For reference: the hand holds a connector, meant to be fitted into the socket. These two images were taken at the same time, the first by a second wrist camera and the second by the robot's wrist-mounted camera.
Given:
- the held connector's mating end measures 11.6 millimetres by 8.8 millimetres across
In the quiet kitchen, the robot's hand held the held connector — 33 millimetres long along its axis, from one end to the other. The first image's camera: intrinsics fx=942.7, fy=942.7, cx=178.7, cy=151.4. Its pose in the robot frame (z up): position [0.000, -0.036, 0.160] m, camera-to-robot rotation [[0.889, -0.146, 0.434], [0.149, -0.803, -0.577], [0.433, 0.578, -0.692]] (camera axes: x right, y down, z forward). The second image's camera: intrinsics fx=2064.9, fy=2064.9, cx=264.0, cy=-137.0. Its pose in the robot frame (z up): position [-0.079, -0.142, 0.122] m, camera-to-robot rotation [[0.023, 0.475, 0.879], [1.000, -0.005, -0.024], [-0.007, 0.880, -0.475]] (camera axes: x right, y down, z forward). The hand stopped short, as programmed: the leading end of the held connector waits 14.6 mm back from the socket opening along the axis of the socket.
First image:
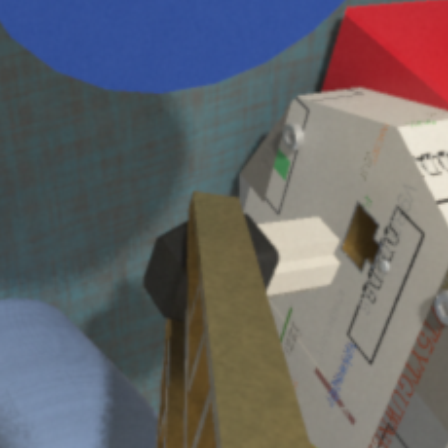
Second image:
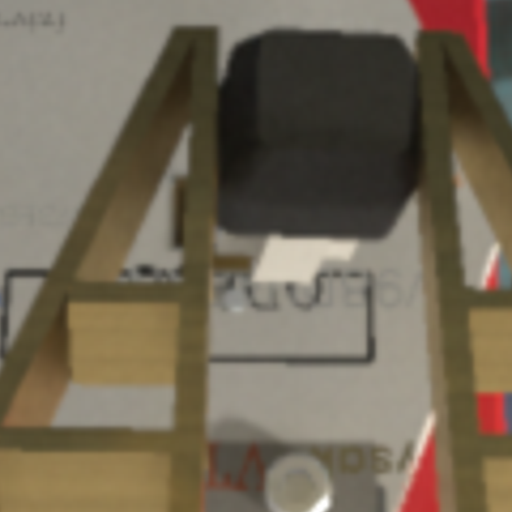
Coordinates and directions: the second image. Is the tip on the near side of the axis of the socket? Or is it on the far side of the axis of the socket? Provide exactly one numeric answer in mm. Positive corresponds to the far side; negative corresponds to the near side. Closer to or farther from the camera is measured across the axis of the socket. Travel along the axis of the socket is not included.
-6
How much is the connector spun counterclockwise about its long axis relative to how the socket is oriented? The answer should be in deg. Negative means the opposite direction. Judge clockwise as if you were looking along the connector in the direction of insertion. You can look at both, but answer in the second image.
0
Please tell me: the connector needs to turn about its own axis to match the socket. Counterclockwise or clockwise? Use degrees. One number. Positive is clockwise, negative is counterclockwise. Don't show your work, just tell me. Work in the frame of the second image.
0
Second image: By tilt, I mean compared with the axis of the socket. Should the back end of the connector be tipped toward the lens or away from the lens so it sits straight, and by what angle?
Away from the lens, 2°
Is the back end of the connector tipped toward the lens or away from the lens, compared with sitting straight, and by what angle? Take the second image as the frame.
Toward the lens, 2°
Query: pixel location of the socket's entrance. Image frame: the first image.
(359,237)
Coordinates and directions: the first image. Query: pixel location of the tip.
(318,253)
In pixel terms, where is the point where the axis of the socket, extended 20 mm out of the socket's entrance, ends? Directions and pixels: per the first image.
(272,256)
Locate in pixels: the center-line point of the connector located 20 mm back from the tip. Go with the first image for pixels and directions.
(227,267)
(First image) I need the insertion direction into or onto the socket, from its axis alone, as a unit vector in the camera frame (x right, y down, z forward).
[0.89, -0.14, 0.44]
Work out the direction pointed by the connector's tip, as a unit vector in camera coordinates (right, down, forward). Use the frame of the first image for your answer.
[0.85, -0.06, 0.53]
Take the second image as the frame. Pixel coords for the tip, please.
(282,219)
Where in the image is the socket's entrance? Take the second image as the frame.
(236,212)
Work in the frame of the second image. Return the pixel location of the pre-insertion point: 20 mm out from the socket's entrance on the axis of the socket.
(231,136)
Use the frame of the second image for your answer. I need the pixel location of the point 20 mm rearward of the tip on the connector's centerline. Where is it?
(311,146)
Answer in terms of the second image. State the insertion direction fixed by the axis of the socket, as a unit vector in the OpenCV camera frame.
[0.01, 0.48, 0.88]
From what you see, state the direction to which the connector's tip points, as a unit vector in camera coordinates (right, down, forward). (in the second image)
[-0.11, 0.44, 0.89]
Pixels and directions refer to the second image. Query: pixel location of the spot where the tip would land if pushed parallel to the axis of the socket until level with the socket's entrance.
(282,270)
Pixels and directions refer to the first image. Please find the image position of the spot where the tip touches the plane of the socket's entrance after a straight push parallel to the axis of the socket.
(383,238)
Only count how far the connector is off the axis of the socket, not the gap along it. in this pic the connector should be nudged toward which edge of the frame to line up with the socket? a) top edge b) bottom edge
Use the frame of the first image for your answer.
a
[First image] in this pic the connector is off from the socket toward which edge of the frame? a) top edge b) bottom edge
b
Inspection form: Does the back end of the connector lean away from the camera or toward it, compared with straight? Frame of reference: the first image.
The back end leans 6° toward the camera.
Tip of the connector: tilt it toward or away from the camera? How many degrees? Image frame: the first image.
Toward, 6°
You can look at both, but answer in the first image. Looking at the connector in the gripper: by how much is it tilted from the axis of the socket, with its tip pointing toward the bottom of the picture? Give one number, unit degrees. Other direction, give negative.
+3
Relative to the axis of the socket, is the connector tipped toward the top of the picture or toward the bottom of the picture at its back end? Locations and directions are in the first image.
up
